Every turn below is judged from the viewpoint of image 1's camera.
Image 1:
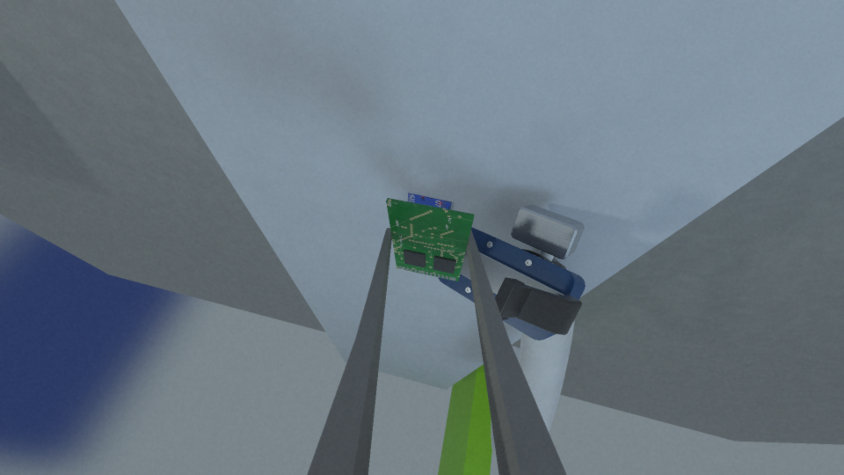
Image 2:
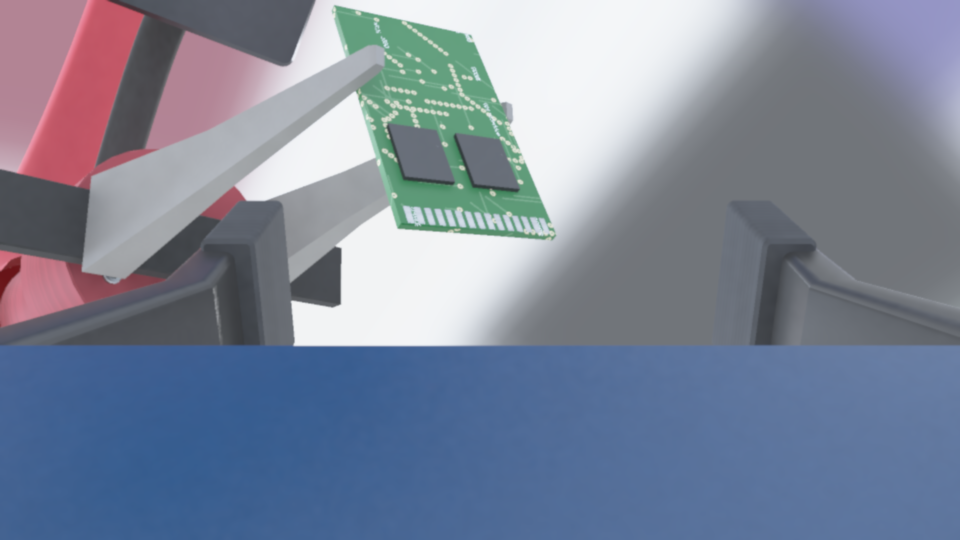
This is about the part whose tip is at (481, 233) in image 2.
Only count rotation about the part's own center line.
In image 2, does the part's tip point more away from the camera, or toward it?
toward
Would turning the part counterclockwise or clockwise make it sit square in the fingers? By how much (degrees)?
13° counterclockwise
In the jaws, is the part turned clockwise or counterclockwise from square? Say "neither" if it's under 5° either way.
clockwise
